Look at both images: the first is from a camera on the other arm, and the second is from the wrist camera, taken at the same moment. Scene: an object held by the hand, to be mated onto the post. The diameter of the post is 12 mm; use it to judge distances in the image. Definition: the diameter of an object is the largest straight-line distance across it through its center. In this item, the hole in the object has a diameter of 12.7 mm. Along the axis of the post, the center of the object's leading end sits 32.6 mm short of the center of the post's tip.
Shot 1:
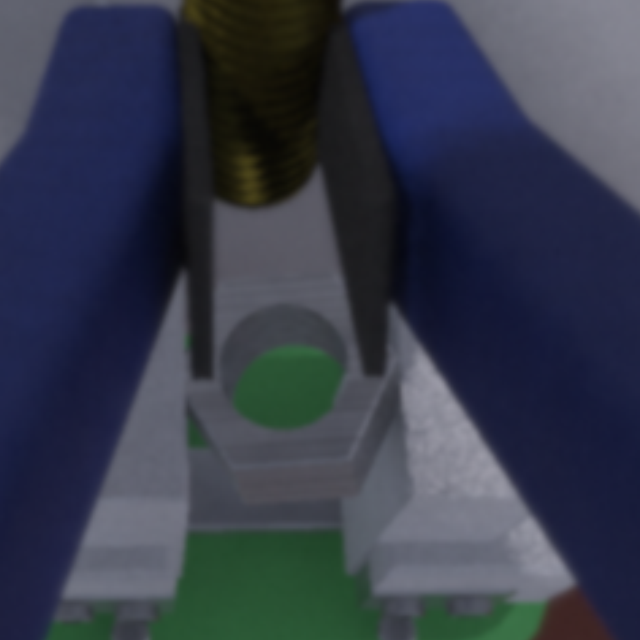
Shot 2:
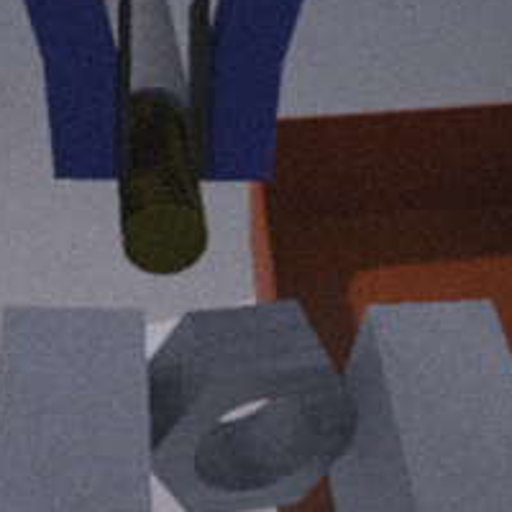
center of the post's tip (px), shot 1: (250, 150)
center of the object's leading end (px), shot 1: (283, 365)
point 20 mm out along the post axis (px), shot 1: (241, 261)
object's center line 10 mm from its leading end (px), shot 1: (294, 404)
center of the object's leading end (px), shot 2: (230, 377)
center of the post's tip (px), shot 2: (165, 241)
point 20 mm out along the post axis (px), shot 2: (176, 336)
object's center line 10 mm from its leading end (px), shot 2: (258, 445)
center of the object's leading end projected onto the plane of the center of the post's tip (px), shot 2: (200, 211)
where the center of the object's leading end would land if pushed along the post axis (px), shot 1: (306, 199)

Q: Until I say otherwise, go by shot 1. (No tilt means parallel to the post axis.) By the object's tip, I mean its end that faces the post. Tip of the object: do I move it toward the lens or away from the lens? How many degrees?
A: Away from the lens, 2°

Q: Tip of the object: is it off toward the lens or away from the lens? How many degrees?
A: Toward the lens, 2°

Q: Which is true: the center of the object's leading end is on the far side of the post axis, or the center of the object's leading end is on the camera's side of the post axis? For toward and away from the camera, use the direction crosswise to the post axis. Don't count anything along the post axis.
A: camera's side

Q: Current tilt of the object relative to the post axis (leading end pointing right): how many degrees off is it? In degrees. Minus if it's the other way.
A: -9

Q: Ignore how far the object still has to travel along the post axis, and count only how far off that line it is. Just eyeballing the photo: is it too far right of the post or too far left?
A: It's too far right.

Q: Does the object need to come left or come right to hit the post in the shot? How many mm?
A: Left, 5.0 mm

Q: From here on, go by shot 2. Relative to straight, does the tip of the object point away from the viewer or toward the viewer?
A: toward

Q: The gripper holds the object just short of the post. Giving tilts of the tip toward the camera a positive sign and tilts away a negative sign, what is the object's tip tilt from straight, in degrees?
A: +3°

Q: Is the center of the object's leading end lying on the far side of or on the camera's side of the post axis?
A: camera's side

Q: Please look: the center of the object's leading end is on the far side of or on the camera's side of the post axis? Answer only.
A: camera's side

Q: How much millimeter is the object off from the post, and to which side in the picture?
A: 5.1 mm to the right

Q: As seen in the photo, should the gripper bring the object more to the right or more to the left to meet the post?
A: It should bring it more to the left.
